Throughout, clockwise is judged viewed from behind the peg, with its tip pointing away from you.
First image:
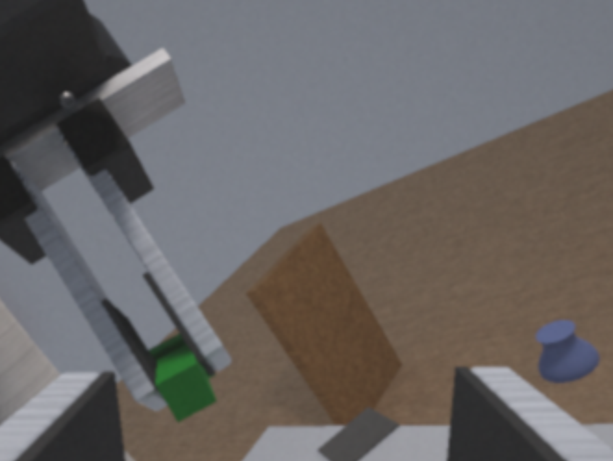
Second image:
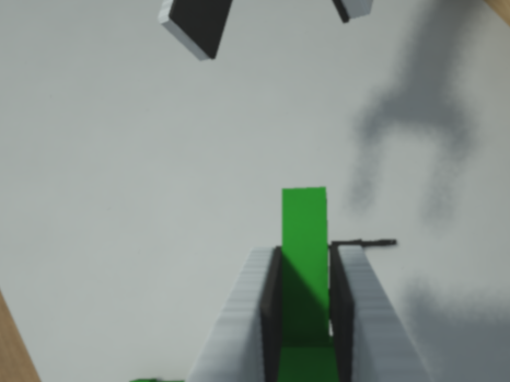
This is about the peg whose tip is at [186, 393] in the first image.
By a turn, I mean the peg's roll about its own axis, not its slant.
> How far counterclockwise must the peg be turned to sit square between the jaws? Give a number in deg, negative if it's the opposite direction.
-4.8
